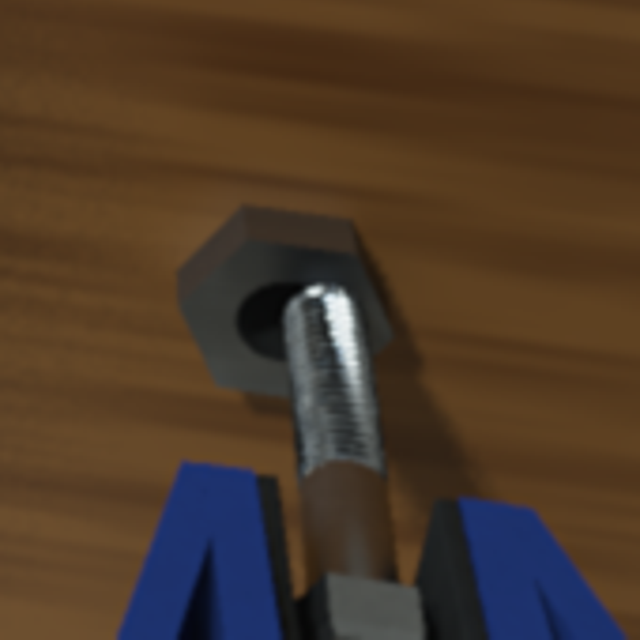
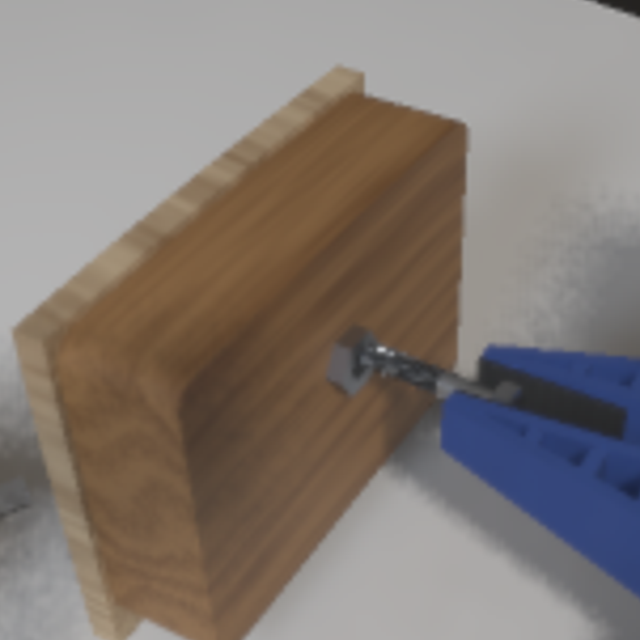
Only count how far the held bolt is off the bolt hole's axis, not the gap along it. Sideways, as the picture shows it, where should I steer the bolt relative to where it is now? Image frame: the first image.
Further left
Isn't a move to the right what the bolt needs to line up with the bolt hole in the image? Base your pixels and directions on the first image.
No
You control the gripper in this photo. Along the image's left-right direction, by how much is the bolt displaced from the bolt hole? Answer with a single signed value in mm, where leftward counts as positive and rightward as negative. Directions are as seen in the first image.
-2.4 mm
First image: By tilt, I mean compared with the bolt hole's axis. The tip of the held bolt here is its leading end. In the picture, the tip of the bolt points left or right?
right
